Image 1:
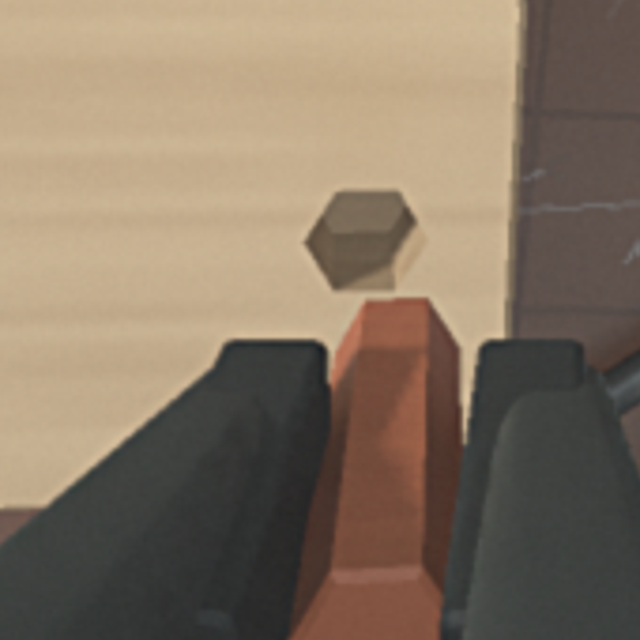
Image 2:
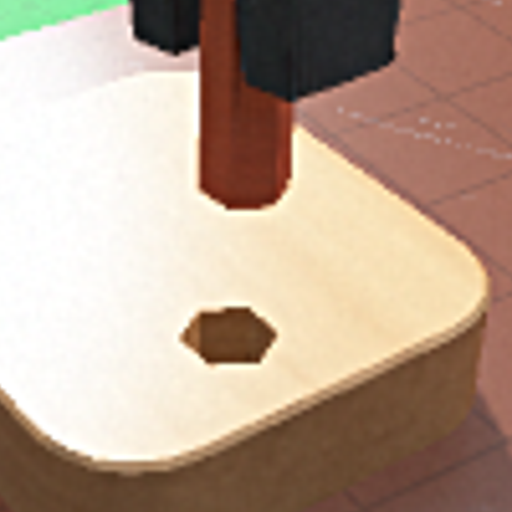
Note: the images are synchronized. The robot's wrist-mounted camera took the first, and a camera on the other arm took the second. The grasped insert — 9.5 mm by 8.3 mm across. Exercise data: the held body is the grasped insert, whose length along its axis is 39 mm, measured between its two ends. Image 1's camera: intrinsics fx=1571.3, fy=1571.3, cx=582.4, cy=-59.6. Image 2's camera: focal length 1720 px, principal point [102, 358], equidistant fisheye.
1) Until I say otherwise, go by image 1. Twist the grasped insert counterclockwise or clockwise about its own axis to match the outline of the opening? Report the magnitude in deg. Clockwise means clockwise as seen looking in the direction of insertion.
clockwise, 3°

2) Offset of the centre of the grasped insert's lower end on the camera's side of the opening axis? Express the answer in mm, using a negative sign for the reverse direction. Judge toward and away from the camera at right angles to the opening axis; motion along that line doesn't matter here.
-0.3

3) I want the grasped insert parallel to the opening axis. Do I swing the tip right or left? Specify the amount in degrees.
left, 4°

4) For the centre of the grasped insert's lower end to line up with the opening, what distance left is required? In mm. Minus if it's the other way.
1.8

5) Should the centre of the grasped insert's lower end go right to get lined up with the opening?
no

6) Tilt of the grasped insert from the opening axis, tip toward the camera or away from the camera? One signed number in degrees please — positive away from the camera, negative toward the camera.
4

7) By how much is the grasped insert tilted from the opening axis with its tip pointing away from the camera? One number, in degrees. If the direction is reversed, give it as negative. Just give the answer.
4
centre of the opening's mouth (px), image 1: [366, 241]
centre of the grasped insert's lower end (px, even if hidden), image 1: [398, 347]
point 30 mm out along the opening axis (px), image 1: [380, 414]
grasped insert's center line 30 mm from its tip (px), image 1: [384, 556]
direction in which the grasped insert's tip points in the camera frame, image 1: [-0.09, -0.15, 0.98]
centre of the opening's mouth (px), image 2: [228, 335]
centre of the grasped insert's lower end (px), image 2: [243, 191]
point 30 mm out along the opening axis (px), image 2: [236, 98]
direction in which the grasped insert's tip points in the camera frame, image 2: [0.01, 0.83, 0.56]
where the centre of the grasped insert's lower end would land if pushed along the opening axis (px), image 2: [238, 344]
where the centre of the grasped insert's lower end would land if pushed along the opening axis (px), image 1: [386, 242]
